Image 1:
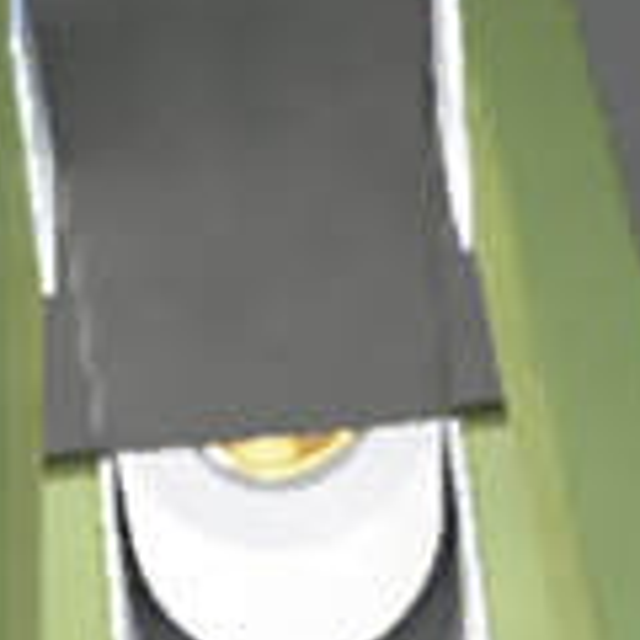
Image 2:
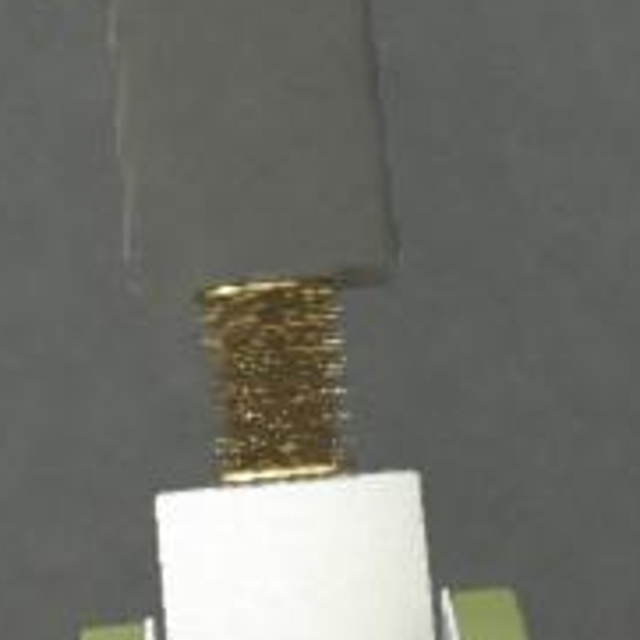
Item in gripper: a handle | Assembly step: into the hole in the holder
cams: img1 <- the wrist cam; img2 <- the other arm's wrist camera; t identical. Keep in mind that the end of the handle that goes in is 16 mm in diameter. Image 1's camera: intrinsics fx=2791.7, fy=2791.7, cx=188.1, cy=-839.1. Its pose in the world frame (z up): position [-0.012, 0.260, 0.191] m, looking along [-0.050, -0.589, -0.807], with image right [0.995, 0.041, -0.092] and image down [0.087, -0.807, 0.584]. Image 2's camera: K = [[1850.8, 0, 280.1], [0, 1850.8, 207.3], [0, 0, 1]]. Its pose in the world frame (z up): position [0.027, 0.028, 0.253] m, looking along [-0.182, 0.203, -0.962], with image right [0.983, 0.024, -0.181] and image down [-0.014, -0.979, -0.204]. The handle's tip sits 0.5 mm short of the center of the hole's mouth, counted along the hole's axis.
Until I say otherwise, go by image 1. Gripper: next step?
It's lined up and straight, so slide it straight in.
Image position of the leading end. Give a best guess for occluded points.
[272, 387]
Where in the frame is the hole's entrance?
[275, 390]
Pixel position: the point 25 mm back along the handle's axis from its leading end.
[256, 237]
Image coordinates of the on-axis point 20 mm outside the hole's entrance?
[263, 272]
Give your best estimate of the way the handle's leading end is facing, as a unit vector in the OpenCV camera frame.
[0.07, 0.75, 0.65]
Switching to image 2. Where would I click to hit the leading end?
[285, 478]
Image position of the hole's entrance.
[287, 482]
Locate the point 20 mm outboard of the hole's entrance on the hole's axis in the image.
[270, 292]
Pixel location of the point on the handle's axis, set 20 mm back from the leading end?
[267, 287]
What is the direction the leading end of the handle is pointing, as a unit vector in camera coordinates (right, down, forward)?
[0.09, 0.99, -0.13]
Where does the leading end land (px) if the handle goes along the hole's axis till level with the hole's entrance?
[285, 482]
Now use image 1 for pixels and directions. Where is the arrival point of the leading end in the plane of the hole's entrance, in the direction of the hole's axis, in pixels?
[273, 390]
